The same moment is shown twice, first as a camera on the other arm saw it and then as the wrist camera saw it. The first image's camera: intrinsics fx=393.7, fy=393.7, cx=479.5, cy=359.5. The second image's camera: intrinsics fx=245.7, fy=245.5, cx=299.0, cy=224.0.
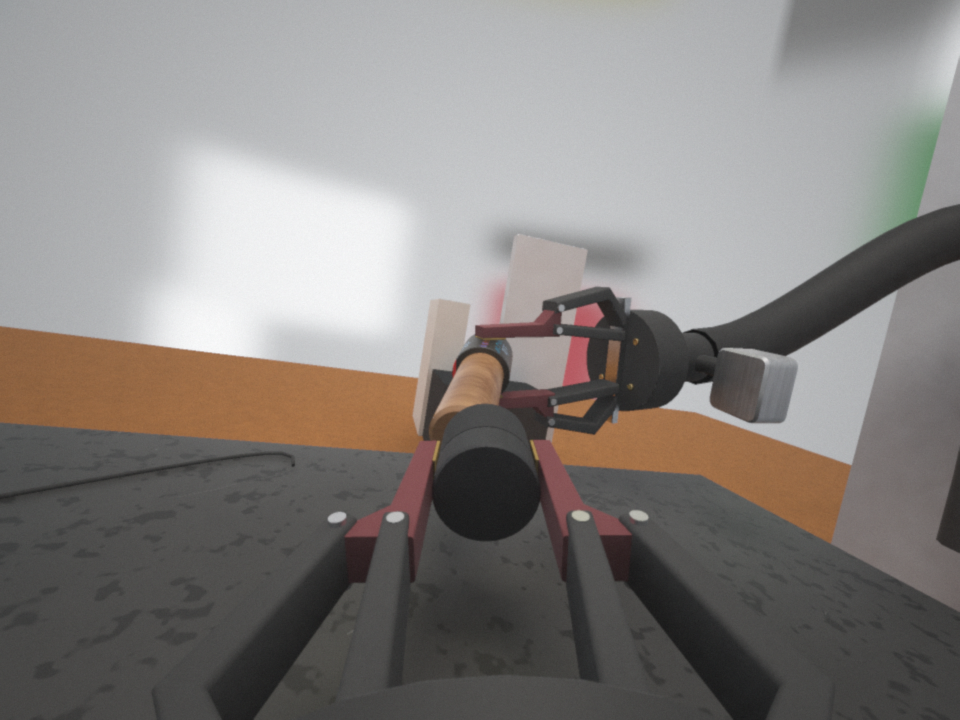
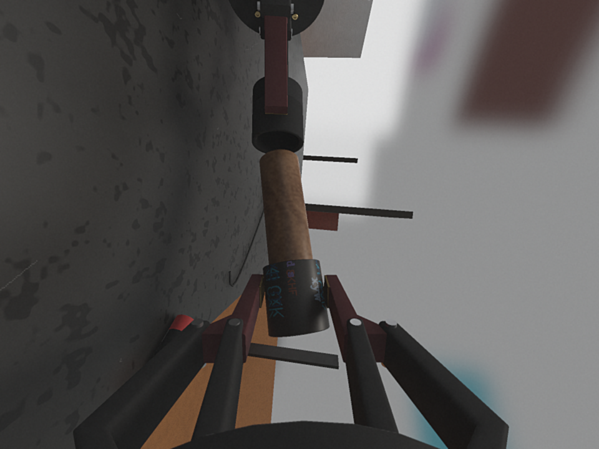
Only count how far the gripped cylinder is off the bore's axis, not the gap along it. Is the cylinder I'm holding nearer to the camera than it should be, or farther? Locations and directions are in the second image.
It's farther than it should be.
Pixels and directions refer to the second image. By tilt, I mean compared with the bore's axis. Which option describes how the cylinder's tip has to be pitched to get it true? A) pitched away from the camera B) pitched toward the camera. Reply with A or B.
B
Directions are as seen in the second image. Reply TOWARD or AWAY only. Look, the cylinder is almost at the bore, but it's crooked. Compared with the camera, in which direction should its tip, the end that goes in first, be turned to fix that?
TOWARD
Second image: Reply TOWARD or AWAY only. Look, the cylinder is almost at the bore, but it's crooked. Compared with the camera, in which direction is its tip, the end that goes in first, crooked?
AWAY
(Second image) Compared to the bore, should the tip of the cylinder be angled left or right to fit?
Right.
